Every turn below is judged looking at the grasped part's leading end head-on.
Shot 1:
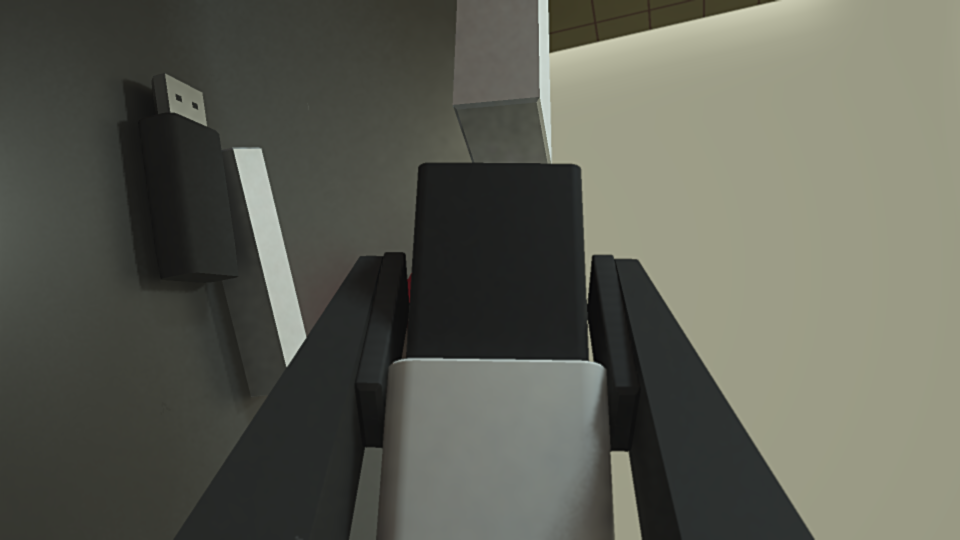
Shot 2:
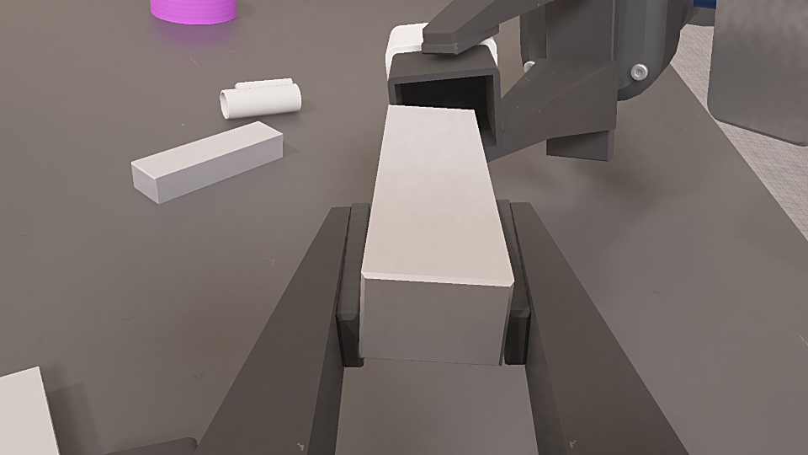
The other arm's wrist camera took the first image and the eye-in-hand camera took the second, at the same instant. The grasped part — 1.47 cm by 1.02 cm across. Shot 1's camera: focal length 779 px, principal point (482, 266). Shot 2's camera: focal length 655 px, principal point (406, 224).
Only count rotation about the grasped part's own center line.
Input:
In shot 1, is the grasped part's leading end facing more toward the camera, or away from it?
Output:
toward
